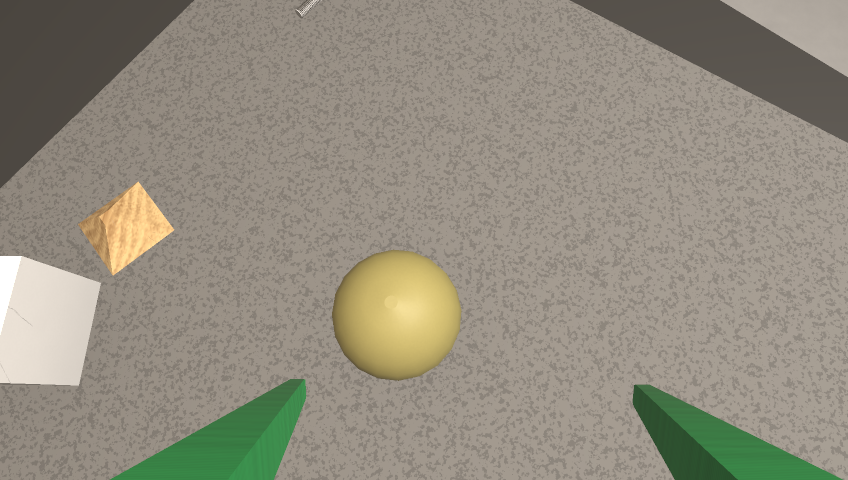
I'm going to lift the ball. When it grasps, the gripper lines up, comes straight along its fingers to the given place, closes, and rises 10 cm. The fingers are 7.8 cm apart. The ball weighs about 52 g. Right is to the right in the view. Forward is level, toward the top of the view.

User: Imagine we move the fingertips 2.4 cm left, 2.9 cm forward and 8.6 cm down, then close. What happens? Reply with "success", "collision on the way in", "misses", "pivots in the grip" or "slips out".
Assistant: success

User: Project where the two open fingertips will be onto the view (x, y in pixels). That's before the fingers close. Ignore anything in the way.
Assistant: (306, 320) and (489, 322)

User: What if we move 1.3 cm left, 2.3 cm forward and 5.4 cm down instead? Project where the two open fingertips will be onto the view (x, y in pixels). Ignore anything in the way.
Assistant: (311, 323) and (529, 326)

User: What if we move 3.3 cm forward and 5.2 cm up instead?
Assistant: (238, 165) and (731, 166)
